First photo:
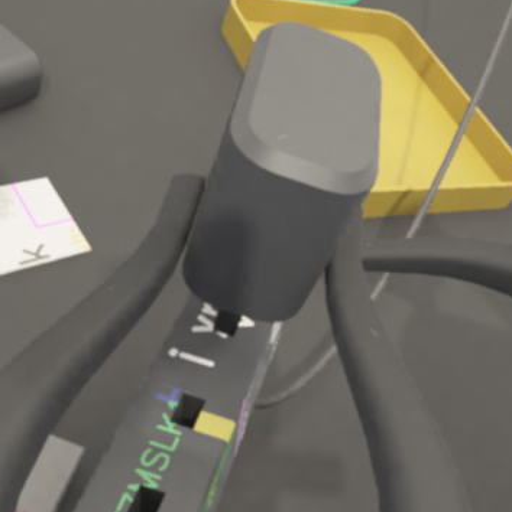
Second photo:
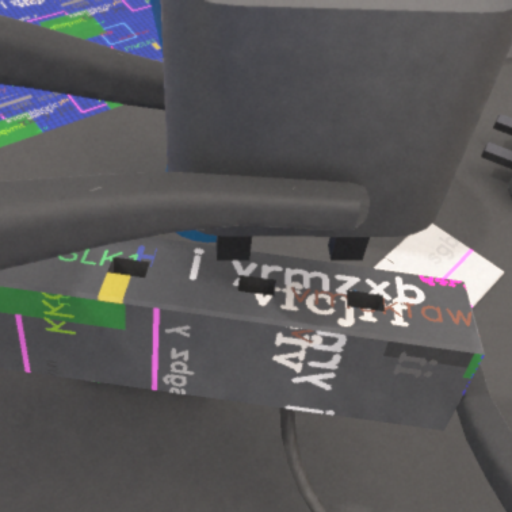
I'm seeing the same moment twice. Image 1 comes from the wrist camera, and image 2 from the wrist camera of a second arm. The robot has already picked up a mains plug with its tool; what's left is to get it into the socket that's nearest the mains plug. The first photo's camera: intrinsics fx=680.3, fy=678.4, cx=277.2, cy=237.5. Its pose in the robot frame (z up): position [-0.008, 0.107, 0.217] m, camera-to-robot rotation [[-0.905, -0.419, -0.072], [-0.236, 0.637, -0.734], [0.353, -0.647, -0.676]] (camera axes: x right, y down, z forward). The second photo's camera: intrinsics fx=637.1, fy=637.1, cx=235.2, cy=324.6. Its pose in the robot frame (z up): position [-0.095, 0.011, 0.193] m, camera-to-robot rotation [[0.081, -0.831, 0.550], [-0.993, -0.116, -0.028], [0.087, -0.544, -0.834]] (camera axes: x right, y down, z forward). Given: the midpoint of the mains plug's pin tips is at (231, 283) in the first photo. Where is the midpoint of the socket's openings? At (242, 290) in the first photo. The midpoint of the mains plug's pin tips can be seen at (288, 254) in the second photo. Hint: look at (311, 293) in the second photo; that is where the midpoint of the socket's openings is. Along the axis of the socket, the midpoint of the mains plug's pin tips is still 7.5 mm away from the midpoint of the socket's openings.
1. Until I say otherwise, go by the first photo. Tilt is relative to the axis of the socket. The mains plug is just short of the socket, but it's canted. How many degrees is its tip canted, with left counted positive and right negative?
+11°
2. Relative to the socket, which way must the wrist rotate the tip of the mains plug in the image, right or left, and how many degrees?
Right, 11 degrees
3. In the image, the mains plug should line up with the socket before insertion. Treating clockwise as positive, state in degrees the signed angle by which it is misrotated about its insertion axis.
-9°
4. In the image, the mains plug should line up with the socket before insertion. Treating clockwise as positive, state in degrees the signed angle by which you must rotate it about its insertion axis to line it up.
+9°
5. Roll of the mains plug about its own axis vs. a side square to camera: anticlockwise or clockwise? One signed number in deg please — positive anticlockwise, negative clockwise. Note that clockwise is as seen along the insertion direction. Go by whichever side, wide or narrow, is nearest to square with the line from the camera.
8
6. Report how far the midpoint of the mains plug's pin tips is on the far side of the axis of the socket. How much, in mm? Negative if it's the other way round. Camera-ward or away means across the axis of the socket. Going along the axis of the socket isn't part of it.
-5.3
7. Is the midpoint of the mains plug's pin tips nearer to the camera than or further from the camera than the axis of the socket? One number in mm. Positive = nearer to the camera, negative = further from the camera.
5.3
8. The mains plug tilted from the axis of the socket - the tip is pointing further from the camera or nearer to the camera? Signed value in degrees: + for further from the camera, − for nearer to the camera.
4
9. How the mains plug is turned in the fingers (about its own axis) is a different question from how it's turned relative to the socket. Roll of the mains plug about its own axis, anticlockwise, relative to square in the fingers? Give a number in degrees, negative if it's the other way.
0
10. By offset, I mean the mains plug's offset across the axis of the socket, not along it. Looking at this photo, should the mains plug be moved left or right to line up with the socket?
It should be moved right.
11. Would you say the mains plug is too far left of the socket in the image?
Yes
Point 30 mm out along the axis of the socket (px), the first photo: (254, 198)
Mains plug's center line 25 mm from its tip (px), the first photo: (263, 213)
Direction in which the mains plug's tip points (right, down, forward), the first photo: [-0.31, 0.64, 0.70]
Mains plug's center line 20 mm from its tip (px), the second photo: (303, 175)
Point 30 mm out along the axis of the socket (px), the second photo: (343, 157)
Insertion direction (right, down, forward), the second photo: [-0.10, 0.73, 0.68]
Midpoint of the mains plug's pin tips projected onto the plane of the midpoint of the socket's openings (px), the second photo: (283, 284)
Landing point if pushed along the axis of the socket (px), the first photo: (229, 304)
